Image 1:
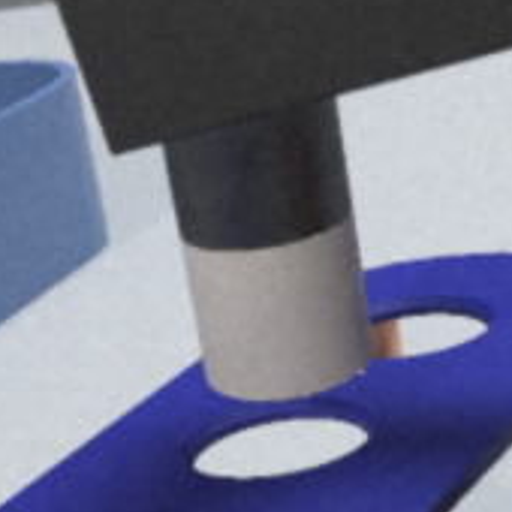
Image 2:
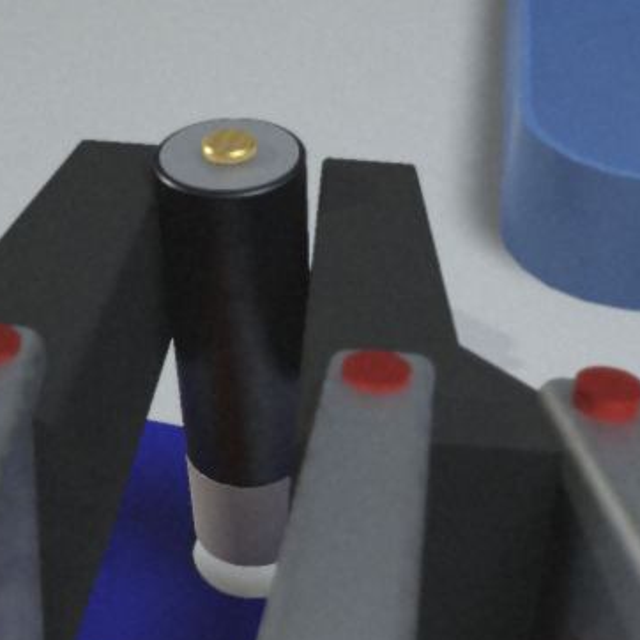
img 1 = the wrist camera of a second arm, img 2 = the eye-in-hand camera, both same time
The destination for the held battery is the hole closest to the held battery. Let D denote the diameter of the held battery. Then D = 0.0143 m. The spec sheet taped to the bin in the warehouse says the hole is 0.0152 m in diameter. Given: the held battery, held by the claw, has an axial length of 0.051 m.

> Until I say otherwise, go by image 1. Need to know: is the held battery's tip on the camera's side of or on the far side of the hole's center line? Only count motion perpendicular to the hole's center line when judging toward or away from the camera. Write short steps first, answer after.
Image 1: bottom at (290, 366), hole at (278, 435)
Image 2: bottom at (255, 521), hole at (256, 543)
Let g be the gap along the axis, d the offset away from image 1's camera, and s the offset to the right in image 1
s ≈ 2.0 mm
In image 1 it looks 5.5 mm out along the axis: 0.93 g + 0.37 d = 5.5
In image 2 it looks -0.1 mm across the axis (right is positive): 0.96 d + 0.29 s = -0.1
Solving: g = 6.2 mm, d = -0.7 mm
So: camera's side
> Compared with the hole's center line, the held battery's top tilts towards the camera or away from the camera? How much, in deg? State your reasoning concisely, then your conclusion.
If it were straight, the held battery would be seen about 70° from end-on
It's seen about 67° from end-on
Its top leans 70 - 67 = 3° towards the camera, so its bottom points away from the camera
So: towards, 3°
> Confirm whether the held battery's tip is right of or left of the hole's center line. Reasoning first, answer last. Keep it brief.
Bottom at (290, 366), hole at (278, 435)
Gap along the axis ≈ 6.2 mm
Pushed straight in, it lands at (302, 434)
Its miss has a component of 24.0 px right
Scale that way ≈ 11.71 px/mm
Offset = 24.0 / 11.71 = 2.0 mm
So: right
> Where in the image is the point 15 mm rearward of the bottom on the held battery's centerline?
(261, 197)
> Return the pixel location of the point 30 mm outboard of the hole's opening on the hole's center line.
(217, 89)
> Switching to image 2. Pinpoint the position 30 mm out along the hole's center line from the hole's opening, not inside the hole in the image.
(260, 352)
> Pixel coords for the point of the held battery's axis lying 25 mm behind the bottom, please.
(244, 359)
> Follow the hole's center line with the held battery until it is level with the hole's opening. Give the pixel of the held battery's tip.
(255, 557)
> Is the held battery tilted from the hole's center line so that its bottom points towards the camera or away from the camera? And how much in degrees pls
away, 1°
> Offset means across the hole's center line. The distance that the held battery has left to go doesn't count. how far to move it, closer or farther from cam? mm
farther, 2.2 mm
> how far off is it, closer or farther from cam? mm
closer, 2.2 mm
